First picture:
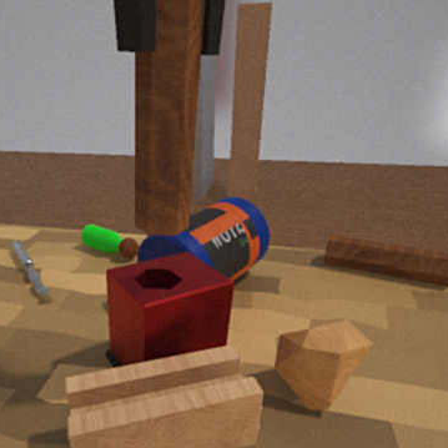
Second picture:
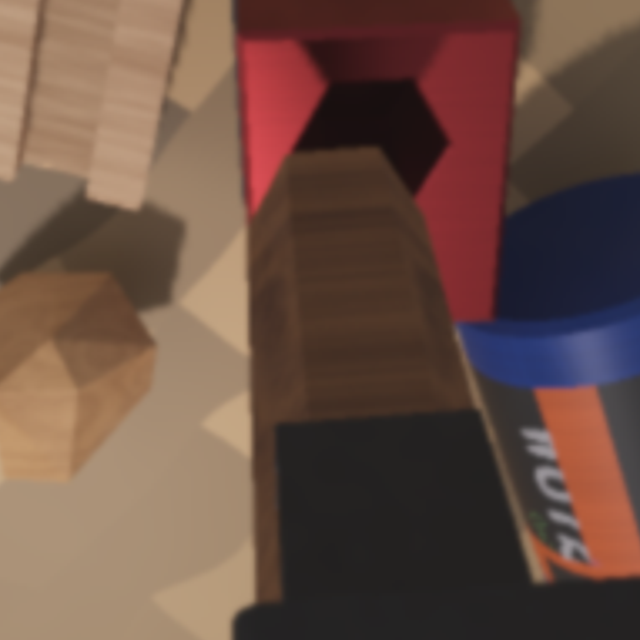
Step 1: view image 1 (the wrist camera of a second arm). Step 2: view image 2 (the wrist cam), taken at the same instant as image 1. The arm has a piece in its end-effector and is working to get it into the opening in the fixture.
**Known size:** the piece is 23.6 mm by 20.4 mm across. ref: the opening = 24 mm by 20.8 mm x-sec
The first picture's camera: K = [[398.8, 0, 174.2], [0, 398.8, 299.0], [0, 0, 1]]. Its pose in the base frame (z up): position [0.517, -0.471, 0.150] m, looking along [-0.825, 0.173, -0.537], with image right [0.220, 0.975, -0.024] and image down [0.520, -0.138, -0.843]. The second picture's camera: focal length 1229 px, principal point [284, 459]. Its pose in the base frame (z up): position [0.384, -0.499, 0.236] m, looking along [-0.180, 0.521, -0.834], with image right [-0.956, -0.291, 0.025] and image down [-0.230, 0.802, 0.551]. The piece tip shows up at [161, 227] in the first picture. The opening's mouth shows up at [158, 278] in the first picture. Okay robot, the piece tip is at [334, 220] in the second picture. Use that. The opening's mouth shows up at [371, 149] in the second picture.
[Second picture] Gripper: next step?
Twist the piece 2.0° clockwise, as seen from its tail end. Move the piece 7 mm to the right and 4 mm away from the viewer. Then guide it straight in.
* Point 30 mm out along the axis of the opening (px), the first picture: [159, 218]
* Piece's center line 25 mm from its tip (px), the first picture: [163, 168]
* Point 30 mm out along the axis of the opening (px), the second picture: [390, 241]
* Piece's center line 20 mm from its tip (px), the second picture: [346, 299]
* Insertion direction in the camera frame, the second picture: [-0.03, -0.61, 0.79]
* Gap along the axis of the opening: 29 mm
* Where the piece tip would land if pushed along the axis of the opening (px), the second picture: [323, 133]
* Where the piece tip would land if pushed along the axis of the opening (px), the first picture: [160, 285]

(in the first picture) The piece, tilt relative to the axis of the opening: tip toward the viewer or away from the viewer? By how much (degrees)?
1.1° toward
